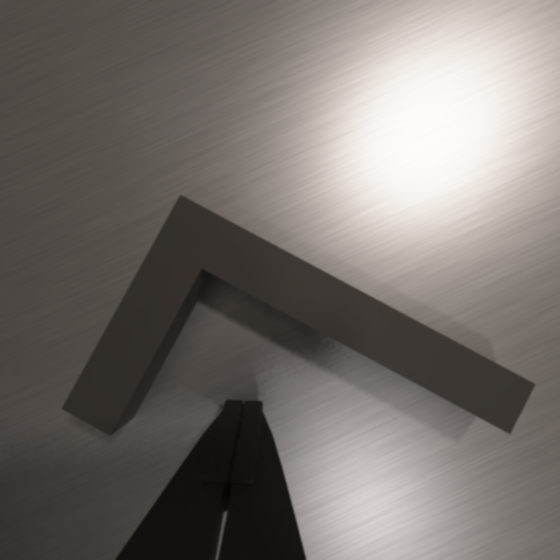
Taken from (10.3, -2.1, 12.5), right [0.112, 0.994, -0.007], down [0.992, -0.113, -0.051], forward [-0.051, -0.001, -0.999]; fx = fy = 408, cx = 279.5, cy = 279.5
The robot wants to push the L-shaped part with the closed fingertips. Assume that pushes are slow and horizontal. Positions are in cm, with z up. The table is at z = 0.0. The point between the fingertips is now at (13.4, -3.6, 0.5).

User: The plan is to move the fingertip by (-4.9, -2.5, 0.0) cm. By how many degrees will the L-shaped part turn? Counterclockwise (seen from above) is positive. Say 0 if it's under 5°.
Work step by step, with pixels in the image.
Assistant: The push goes from (244, 412) to (141, 255).
In the image, it goes mostly up.
The center of mass is at (275, 319).
The push's line passes left of the center of mass.
Pushing up, left of the center of mass, turns it clockwise.
Answer: -20
